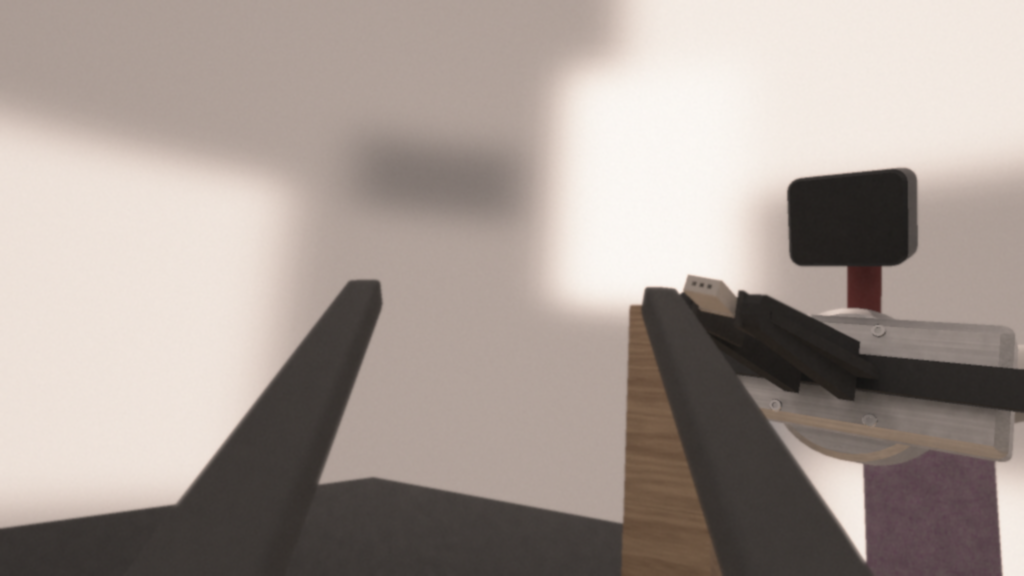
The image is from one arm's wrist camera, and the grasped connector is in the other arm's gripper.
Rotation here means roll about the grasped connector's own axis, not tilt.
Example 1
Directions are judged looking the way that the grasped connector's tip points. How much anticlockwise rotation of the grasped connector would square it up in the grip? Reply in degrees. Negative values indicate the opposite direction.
-7.3
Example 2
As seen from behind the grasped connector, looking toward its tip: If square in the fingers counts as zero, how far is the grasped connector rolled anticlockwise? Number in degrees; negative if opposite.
+7.3
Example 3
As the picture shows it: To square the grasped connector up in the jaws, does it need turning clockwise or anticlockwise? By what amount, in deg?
7.3 degrees anticlockwise
